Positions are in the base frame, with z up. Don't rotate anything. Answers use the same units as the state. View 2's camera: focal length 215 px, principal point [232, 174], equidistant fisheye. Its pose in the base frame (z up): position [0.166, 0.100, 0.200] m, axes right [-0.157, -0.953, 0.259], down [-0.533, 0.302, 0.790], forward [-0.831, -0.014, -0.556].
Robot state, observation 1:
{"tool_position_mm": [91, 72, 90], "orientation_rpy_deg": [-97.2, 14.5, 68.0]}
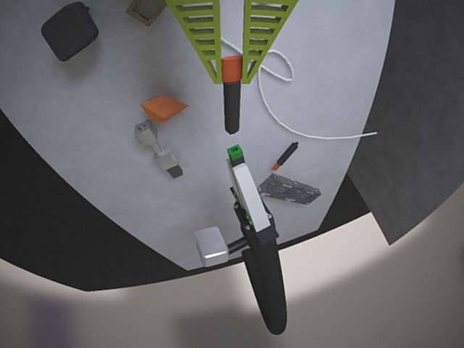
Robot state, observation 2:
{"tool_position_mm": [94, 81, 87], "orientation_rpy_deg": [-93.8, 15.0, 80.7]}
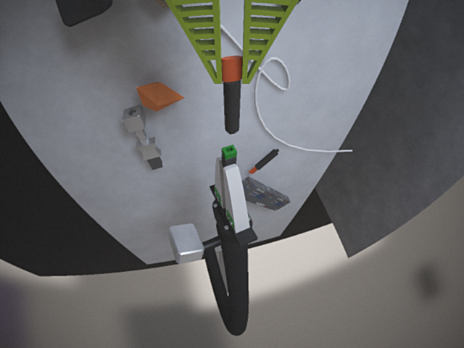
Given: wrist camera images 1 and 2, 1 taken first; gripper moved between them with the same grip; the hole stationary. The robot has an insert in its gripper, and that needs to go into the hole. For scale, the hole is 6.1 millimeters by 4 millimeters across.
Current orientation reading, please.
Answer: [-93.8, 15.0, 80.7]
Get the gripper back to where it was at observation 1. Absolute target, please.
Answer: [91, 72, 90]
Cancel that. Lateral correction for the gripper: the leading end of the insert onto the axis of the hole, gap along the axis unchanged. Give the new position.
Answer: [94, 82, 86]
